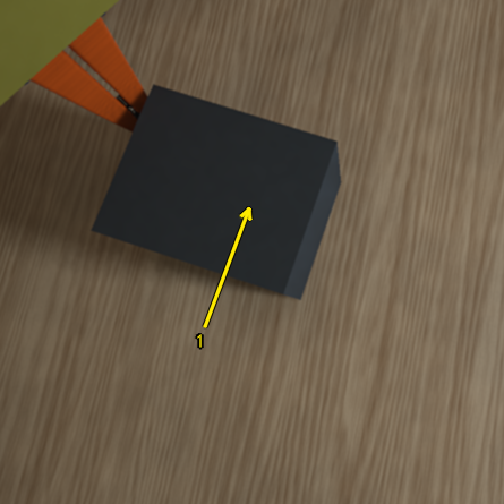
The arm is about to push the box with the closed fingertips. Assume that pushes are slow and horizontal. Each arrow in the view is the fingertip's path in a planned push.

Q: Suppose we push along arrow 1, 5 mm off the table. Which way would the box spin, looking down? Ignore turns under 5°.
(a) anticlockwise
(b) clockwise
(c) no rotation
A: c
